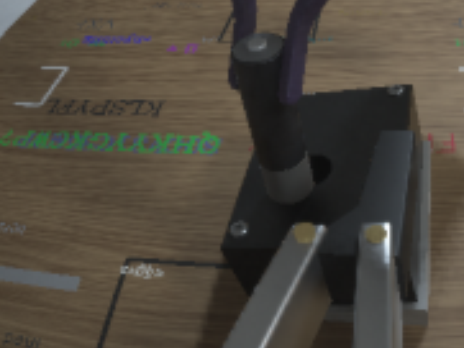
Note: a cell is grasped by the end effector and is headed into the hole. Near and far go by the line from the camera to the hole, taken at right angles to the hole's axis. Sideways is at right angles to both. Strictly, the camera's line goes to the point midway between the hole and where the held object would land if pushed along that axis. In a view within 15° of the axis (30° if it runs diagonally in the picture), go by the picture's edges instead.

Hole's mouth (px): (308, 170)
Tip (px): (290, 186)
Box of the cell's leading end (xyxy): [267, 169, 313, 204]
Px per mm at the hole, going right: 3.2
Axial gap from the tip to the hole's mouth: 0.0015 m
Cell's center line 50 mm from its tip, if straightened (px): (239, 43)
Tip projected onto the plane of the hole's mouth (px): (291, 190)
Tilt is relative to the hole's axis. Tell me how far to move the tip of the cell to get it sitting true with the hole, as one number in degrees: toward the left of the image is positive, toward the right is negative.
-5°
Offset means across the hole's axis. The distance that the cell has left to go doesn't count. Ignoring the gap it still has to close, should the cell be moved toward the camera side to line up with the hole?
No
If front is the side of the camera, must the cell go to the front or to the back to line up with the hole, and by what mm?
To the back, 6.0 mm.
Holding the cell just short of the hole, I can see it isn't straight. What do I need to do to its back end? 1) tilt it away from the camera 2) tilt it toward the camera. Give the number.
1
